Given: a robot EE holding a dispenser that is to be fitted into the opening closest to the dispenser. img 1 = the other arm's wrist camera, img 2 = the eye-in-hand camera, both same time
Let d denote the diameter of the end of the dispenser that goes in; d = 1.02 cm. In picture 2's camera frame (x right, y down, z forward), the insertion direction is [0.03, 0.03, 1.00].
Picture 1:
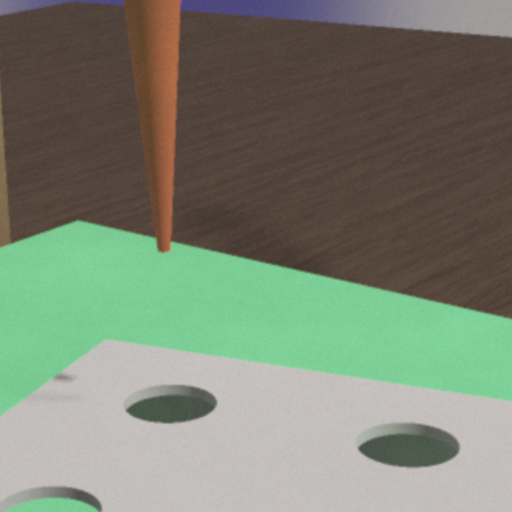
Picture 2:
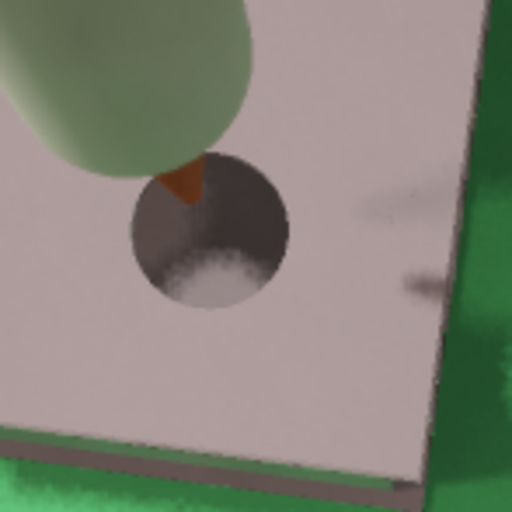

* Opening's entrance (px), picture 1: (170, 403)
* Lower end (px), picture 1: (163, 250)
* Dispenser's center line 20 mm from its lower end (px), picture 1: (158, 125)
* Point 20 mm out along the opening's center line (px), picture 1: (165, 284)
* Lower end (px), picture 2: (190, 192)
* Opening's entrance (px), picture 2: (209, 230)
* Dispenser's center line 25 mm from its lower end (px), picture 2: (163, 133)
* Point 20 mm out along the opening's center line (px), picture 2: (191, 192)
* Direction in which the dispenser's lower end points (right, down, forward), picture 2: [0.02, 0.03, 1.00]
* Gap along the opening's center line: 25 mm
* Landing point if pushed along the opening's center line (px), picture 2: (213, 240)
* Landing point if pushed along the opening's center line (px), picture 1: (170, 400)
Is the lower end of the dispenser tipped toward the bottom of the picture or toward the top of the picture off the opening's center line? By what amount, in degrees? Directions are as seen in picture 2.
0°
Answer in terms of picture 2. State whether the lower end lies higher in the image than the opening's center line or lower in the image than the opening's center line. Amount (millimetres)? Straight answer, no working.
Lower, 1 mm
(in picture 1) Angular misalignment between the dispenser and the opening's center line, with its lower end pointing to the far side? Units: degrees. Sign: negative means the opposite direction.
0
